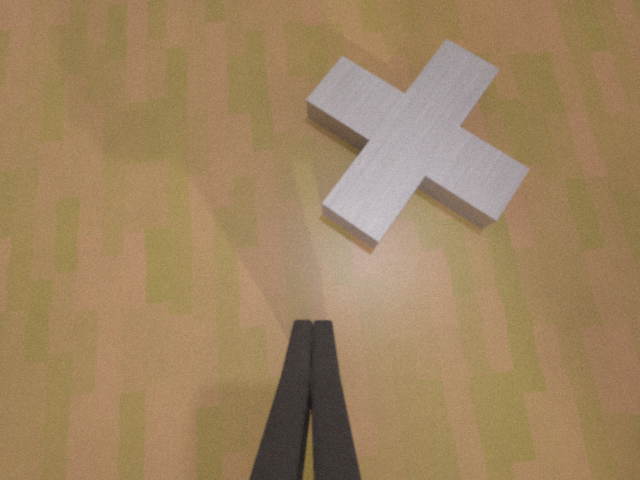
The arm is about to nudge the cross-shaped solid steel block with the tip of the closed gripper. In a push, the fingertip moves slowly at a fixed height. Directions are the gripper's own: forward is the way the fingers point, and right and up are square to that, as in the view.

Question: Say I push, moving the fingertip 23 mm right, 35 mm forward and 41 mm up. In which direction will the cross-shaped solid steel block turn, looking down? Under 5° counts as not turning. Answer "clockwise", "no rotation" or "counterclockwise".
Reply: no rotation
